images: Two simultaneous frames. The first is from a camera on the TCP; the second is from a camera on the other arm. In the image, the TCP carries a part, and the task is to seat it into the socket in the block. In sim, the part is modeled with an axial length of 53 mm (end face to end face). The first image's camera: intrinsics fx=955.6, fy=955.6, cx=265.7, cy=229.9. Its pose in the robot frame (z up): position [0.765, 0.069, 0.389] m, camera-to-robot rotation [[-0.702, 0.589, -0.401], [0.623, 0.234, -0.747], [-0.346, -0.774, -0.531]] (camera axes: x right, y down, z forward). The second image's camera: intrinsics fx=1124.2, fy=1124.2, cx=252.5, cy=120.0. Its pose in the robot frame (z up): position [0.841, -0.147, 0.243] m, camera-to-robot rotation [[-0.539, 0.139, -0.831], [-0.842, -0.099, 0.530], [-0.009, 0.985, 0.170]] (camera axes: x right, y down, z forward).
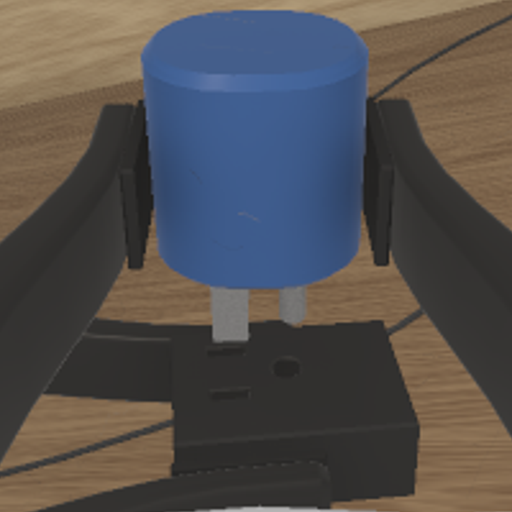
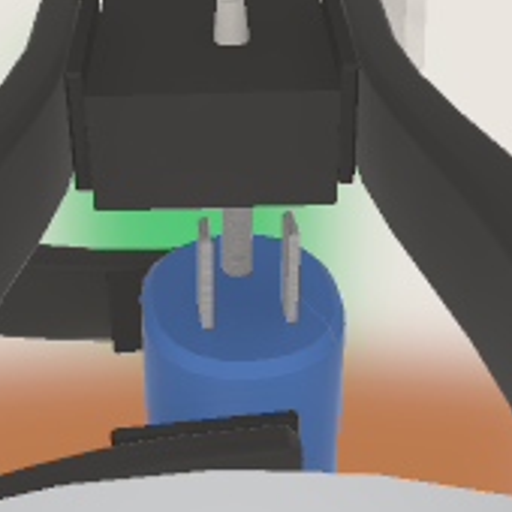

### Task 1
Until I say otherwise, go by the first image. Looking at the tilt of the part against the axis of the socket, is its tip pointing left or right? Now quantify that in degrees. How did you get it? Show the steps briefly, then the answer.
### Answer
Tip at [260, 318]
50 mm back along its center line: [254, 61]
If it were straight, that would be at [253, 58]
The difference has a component of 1.1 px right
At about 6.39 px/mm, that's 1.1 / 6.39 = 0.2 mm
Its tail end leans asin(0.2 / 50) = 0° that way
Answer: 0°
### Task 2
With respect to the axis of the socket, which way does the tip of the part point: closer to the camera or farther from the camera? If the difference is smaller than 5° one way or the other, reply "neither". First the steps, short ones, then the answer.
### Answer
If it were straight, the part would be seen about 54° from end-on
It's seen about 53° from end-on
Its tail end leans 54 - 53 = 1° closer to the camera, so its tip points farther from the camera
Answer: neither
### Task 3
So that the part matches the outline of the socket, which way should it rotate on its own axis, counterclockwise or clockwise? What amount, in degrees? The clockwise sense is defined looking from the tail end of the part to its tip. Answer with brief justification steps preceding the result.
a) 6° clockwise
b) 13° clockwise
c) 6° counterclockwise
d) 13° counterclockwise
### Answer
Across its tip, its midline runs from [215, 318] to [305, 317]
Matched to the socket, that would run from [215, 321] to [304, 314]
So it's rolled about 6° clockwise
Answer: c
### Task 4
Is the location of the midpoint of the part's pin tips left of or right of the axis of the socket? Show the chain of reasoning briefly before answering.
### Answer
Tip at [260, 318], socket at [255, 369]
Gap along the axis ≈ 10.7 mm
Pushed straight in, it lands at [261, 364]
Its miss has a component of 6.0 px right
Scale that way ≈ 5.3 px/mm
Offset = 6.0 / 5.3 = 1.1 mm
Answer: right
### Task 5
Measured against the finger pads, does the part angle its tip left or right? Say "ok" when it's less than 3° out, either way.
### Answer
ok
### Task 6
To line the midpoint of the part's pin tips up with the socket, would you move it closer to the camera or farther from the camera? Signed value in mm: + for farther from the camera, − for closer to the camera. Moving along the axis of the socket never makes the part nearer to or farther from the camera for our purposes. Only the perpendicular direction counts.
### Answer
-1.4
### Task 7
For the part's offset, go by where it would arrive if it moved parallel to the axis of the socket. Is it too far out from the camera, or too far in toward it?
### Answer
Too far out from the camera, 1.4 mm.
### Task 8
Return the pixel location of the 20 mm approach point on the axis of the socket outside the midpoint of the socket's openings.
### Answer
[253, 280]
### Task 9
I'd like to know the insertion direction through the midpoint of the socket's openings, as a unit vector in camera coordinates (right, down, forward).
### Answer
[0.02, 0.86, 0.51]
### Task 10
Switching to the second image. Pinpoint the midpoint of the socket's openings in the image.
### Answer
[233, 148]
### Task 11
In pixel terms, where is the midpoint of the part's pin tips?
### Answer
[243, 205]
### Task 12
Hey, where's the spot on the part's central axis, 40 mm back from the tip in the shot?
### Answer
[240, 406]
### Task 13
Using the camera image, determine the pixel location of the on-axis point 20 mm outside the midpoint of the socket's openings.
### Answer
[235, 261]
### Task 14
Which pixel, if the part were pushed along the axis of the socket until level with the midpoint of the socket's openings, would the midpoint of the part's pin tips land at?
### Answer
[242, 143]
